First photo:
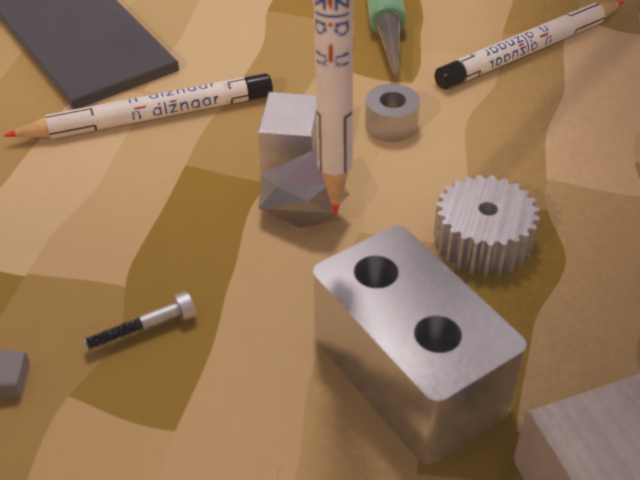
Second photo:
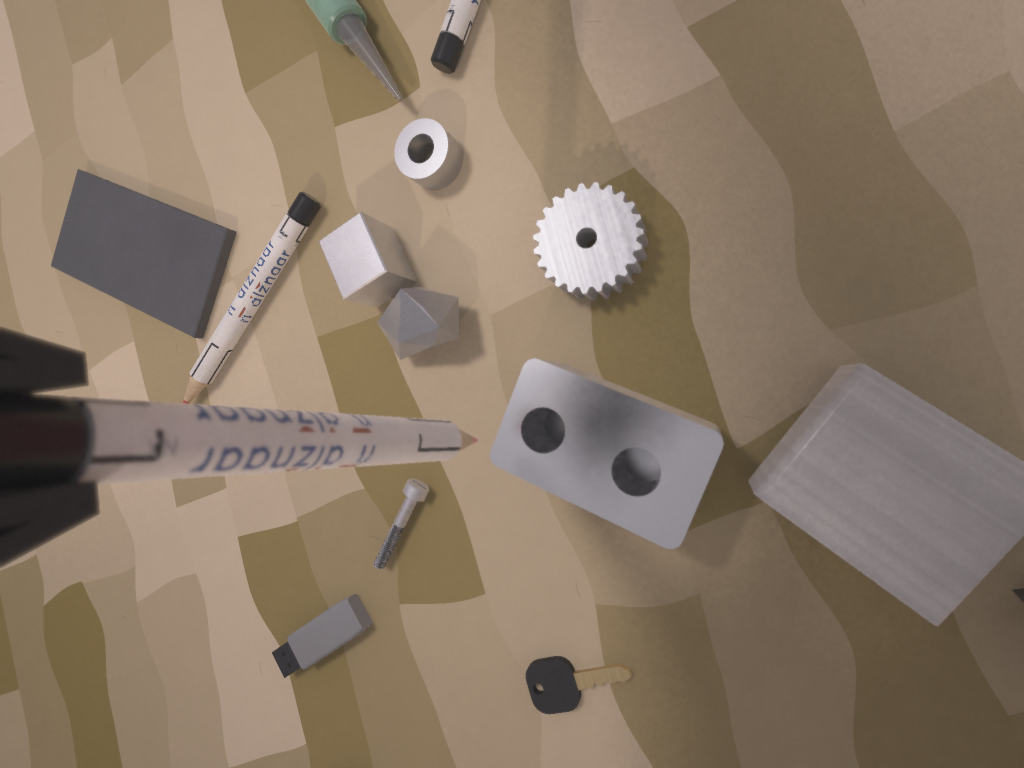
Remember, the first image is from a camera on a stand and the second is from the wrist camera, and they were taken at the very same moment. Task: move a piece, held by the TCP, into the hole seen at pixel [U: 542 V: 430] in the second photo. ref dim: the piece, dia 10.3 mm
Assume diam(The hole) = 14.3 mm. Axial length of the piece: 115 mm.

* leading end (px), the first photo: [335, 213]
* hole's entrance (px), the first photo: [376, 271]
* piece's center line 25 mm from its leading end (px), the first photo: [335, 145]
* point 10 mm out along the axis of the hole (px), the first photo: [377, 249]
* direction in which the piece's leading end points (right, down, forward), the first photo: [0.02, 0.78, 0.63]
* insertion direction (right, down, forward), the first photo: [0.01, 0.70, 0.71]
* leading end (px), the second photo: [476, 440]
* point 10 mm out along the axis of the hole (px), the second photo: [533, 432]
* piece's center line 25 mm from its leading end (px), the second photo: [429, 440]
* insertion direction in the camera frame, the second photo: [0.33, 0.02, 0.94]
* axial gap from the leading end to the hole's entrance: 19.3 mm
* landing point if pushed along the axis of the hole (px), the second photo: [499, 434]
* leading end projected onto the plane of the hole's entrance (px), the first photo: [335, 257]
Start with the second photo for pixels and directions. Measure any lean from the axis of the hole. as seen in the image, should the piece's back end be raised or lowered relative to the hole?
it should be lowered.
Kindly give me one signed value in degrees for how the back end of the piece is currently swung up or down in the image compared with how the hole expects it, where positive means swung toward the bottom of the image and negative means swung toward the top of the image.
-5.8°
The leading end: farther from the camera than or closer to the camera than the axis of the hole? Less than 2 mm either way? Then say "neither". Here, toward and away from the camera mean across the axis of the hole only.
farther
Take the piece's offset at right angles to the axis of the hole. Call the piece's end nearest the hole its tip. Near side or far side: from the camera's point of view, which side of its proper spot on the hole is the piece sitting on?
Far side
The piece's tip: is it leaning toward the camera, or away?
toward
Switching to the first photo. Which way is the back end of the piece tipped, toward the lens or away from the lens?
Away from the lens
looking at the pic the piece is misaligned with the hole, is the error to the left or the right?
to the left
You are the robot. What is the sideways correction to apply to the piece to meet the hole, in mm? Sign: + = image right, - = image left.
+13.1 mm
